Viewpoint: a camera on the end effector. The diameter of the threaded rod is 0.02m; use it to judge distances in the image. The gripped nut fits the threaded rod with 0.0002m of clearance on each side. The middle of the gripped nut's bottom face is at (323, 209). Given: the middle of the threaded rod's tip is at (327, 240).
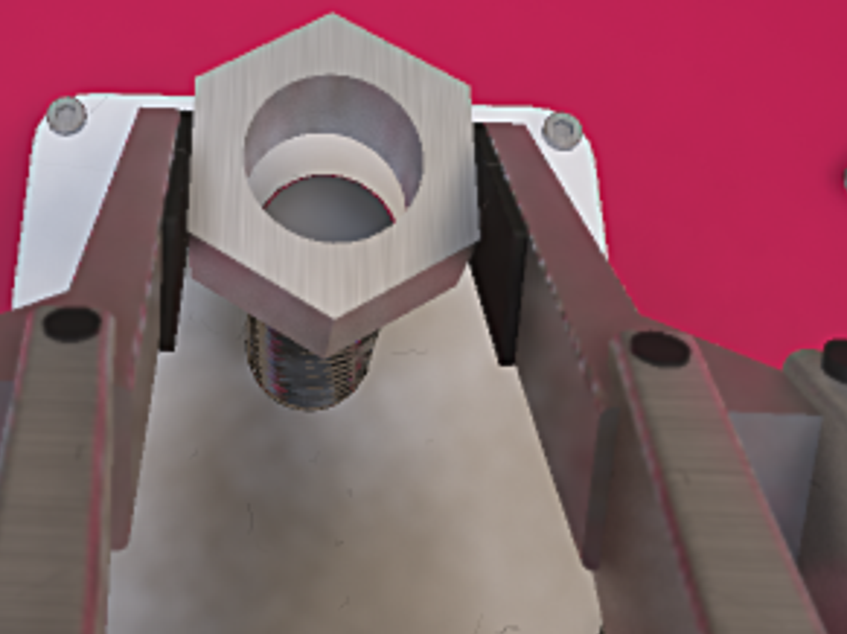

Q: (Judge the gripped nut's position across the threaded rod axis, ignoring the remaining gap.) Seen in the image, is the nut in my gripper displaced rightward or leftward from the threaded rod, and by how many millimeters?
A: Leftward, 1 mm
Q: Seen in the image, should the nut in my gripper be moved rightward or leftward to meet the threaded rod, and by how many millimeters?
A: Rightward, 1 mm
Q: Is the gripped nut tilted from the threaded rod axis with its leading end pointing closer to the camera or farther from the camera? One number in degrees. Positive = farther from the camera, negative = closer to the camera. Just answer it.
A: +3
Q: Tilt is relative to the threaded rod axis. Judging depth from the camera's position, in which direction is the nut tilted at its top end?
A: Toward the camera's position
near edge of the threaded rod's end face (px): (316, 306)
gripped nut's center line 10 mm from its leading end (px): (329, 179)
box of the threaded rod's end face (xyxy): [258, 176, 396, 307]
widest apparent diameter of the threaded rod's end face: 140 px
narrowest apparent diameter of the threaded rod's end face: 130 px
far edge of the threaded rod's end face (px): (338, 177)
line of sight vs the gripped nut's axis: 21 degrees
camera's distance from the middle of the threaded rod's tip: 17.5 cm
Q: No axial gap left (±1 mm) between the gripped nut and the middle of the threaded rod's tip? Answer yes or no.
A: no
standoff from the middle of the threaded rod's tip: 10 mm
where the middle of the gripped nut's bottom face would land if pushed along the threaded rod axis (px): (318, 239)
